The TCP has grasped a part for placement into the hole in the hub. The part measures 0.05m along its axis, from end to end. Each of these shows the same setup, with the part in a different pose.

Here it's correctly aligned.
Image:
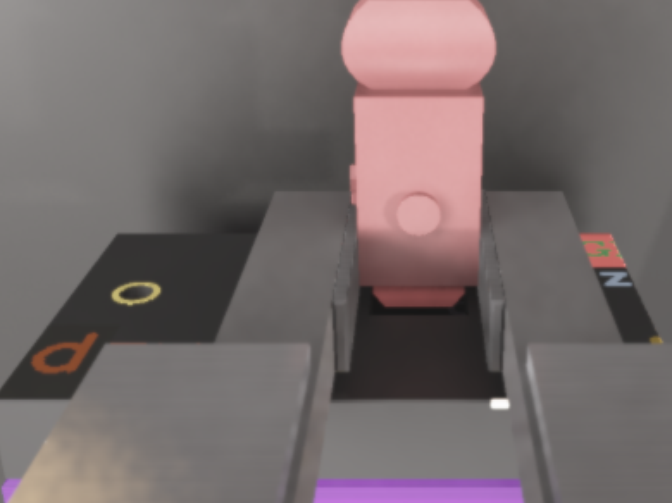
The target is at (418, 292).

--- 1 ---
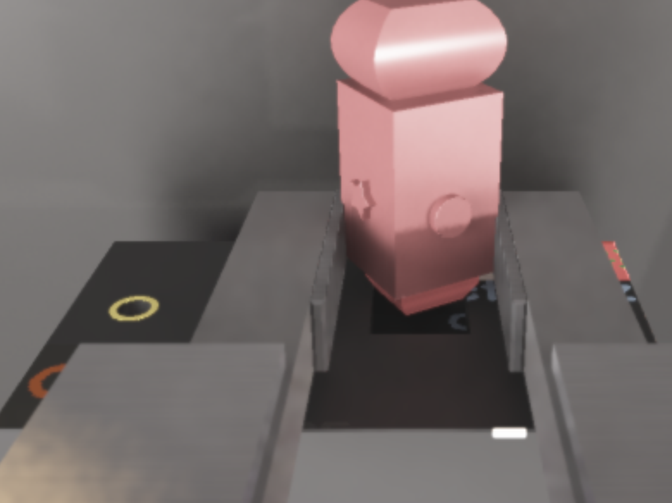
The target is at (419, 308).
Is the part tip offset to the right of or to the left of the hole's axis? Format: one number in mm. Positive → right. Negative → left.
-0.3
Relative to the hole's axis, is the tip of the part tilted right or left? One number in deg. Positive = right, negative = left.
0
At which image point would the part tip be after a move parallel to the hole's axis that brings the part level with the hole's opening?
(418, 298)

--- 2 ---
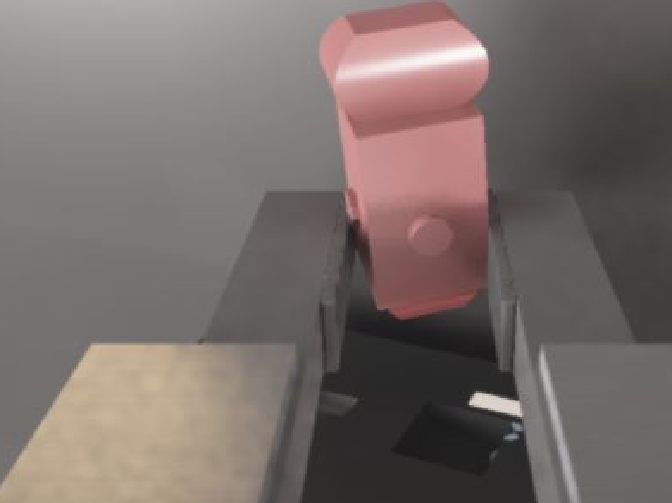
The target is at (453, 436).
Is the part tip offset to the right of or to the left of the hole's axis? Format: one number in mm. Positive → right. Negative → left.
-5.2
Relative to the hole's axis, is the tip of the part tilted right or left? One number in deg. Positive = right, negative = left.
4
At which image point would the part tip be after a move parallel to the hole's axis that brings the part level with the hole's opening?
(423, 398)

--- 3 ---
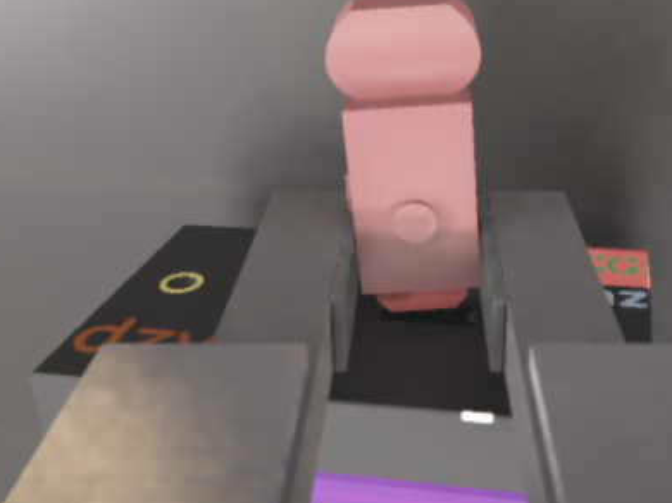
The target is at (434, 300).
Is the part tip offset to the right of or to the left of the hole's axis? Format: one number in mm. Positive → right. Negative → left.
-1.8
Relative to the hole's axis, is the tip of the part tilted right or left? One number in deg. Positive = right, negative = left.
2
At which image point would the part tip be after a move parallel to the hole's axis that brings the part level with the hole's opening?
(424, 314)

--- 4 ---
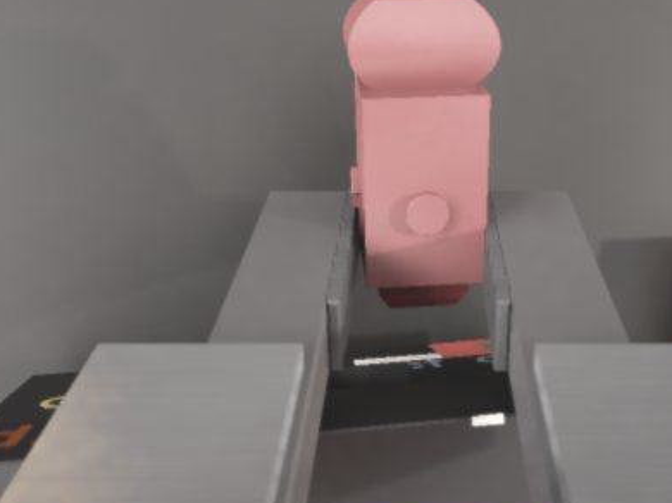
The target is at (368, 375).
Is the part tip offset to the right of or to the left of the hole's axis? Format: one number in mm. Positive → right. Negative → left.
9.1
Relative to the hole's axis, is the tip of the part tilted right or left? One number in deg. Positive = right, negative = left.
-2
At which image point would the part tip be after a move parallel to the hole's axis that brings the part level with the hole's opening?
(422, 369)

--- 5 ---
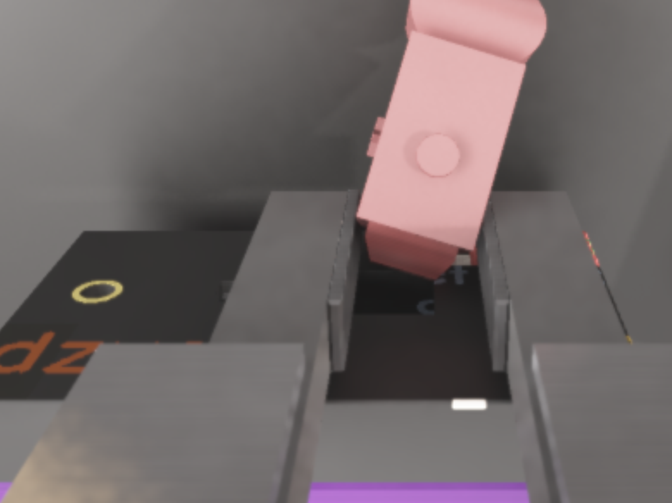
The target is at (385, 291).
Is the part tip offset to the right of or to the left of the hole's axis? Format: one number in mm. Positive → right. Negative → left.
2.6
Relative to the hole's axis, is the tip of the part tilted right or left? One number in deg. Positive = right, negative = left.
-17
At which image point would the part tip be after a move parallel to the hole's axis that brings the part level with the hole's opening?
(401, 292)

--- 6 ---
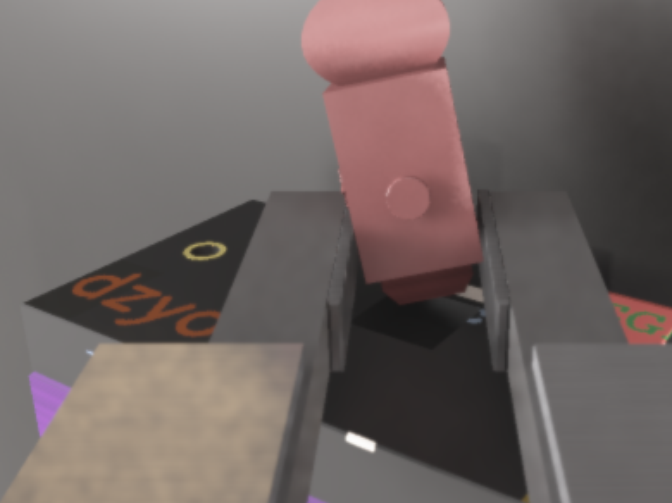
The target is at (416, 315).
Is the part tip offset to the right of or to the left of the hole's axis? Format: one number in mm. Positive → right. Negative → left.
2.7
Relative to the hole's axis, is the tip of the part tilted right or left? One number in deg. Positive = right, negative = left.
12
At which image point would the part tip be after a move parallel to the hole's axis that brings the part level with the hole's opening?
(432, 304)

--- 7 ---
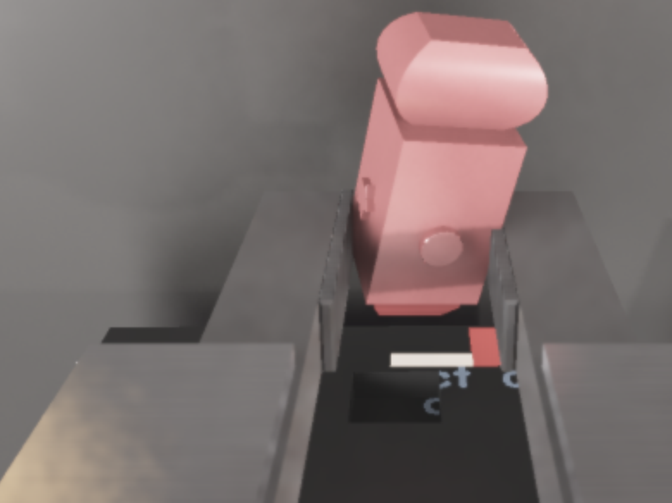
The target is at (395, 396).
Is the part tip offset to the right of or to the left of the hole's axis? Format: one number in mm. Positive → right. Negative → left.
1.6
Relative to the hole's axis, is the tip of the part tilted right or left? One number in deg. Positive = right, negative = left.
-11
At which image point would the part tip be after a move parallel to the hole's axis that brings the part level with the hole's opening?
(404, 392)
